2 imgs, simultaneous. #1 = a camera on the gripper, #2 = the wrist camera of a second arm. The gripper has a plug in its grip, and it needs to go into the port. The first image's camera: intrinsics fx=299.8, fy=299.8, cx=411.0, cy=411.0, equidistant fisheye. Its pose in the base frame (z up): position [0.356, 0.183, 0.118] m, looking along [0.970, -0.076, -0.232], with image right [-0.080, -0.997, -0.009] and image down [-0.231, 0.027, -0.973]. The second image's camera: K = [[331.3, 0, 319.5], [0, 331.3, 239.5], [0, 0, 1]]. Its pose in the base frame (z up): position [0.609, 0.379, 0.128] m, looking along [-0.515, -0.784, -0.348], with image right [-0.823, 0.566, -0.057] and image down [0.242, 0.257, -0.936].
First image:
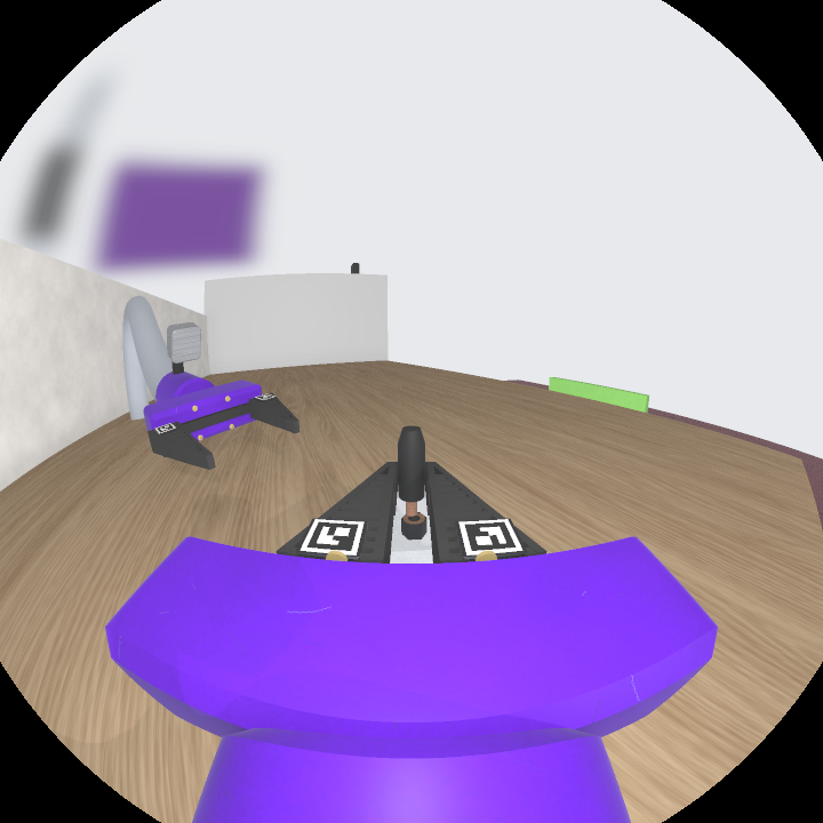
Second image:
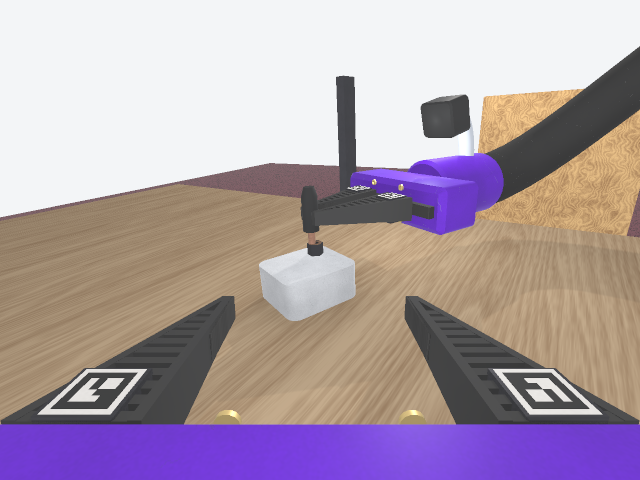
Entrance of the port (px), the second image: [314, 242]
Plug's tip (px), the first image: [411, 514]
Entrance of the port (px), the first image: [414, 518]
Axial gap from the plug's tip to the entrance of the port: 0 mm
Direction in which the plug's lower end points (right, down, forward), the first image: [0.00, 0.97, 0.24]
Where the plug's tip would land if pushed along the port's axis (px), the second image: [312, 244]
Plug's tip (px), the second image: [312, 243]
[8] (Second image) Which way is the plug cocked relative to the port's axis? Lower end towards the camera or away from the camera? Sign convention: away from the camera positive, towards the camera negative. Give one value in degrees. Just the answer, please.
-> -1
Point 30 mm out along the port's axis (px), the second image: [312, 205]
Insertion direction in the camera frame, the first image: [0.01, 0.97, 0.23]
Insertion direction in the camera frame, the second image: [0.06, 0.94, 0.35]
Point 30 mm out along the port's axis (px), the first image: [413, 462]
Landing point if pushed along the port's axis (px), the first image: [411, 514]
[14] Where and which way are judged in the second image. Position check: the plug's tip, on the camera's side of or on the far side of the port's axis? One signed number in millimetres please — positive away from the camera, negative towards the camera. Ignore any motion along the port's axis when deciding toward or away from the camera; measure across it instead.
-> -3
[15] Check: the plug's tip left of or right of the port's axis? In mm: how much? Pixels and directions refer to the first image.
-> 1 mm left
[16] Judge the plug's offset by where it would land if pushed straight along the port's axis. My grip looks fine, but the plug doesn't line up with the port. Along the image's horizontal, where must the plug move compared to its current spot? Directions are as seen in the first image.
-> To the right of it.
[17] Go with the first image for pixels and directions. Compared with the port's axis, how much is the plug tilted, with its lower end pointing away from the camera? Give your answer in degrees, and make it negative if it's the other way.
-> 1
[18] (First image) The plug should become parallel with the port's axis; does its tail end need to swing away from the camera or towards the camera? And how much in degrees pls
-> 1° away
